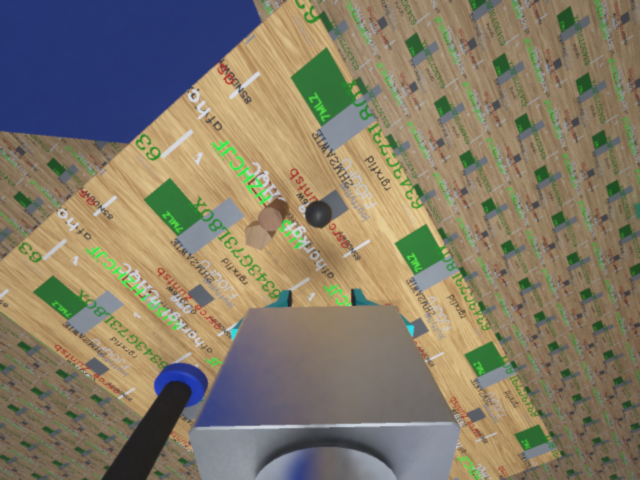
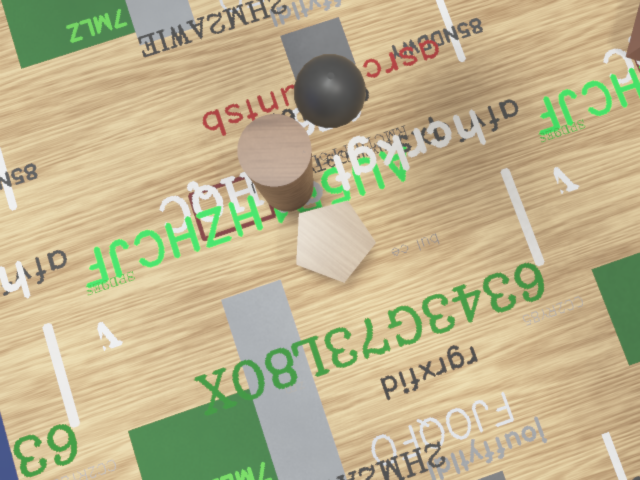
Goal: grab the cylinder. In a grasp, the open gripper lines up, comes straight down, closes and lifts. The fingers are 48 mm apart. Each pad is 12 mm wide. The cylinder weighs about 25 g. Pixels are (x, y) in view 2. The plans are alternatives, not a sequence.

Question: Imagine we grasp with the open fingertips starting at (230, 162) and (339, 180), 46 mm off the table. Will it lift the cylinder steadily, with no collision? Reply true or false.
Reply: true

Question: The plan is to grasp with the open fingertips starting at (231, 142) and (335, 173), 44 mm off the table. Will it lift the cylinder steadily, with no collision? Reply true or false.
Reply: true

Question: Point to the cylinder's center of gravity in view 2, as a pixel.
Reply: (282, 170)

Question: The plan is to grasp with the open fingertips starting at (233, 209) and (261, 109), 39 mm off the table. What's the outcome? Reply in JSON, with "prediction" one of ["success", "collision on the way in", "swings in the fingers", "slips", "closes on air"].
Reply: {"prediction": "slips"}

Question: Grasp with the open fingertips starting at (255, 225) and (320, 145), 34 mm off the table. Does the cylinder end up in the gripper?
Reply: Yes.

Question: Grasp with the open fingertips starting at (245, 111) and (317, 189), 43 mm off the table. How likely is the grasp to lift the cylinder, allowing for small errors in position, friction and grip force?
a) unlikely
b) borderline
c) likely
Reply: c

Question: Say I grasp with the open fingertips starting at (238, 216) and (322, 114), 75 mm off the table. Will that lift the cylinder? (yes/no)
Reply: no

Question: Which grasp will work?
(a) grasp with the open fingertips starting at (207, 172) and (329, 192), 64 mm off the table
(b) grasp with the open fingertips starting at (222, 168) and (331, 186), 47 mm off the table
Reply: (b)

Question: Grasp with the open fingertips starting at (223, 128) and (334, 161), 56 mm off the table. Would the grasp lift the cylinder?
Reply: Yes
